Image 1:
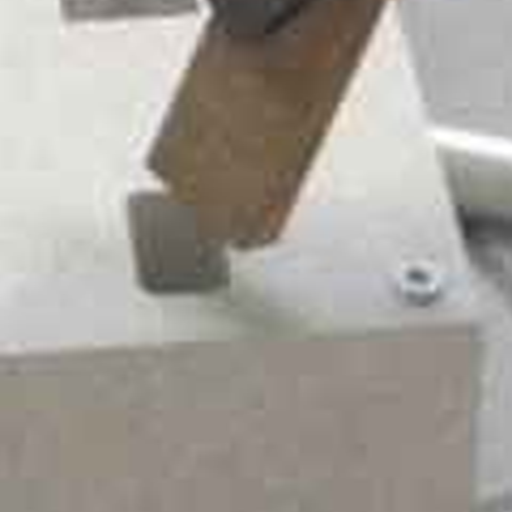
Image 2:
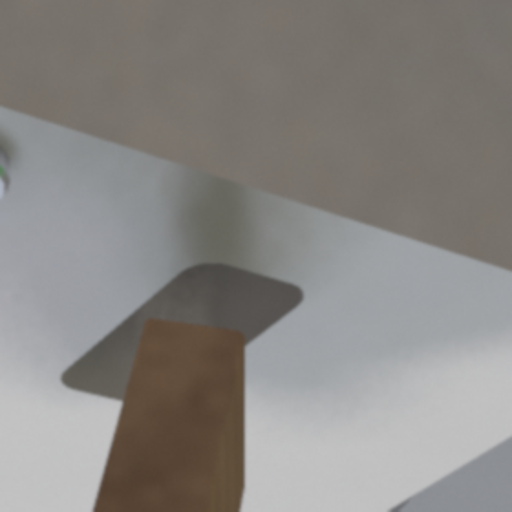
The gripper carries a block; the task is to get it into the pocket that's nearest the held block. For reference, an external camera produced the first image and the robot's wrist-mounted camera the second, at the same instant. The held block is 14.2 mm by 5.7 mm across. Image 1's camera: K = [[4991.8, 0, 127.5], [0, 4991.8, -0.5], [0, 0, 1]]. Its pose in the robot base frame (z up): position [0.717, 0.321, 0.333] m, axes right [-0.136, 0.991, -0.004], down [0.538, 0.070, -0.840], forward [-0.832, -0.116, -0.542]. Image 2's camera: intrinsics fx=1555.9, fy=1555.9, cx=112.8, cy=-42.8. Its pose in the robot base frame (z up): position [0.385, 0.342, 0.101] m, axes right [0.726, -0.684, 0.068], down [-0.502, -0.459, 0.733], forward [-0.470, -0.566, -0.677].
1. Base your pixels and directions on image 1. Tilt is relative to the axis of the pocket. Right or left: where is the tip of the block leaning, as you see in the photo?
left
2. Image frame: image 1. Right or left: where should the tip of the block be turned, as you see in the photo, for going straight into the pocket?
right
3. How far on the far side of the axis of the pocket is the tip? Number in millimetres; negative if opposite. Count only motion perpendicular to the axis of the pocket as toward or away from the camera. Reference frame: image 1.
-4.1
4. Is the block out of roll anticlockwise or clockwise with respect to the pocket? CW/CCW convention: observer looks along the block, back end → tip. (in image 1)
Anticlockwise
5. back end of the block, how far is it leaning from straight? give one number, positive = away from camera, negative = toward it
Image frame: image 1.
+2.1°
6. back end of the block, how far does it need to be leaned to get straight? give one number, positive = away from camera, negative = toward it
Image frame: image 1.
-2.1°
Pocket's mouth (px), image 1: (177, 241)
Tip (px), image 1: (209, 204)
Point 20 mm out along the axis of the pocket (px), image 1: (177, 68)
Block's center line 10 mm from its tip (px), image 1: (247, 121)
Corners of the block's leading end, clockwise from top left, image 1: (140, 165), (181, 155), (279, 244), (238, 255)
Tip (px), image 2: (197, 404)
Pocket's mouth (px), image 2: (178, 339)
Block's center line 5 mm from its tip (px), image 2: (181, 475)
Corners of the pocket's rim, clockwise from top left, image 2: (48, 384), (199, 256), (317, 291), (161, 410)
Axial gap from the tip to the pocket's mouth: 7.1 mm
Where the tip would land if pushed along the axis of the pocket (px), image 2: (185, 298)
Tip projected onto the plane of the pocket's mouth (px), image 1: (209, 265)
